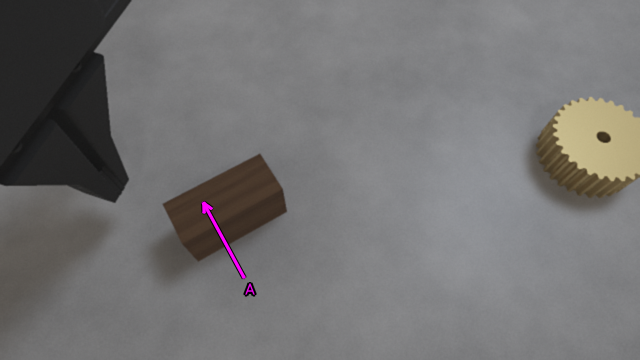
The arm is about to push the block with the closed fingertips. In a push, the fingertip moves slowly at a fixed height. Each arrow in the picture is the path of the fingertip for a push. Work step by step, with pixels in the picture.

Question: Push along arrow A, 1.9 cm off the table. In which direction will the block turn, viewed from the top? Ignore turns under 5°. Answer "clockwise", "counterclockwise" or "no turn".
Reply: Center of mass: (228, 208)
Path: (243, 277) to (203, 203)
Looking along the push, its line passes 0.9 cm left of the center of mass.
Pushing on the left turns it clockwise.
Answer: clockwise
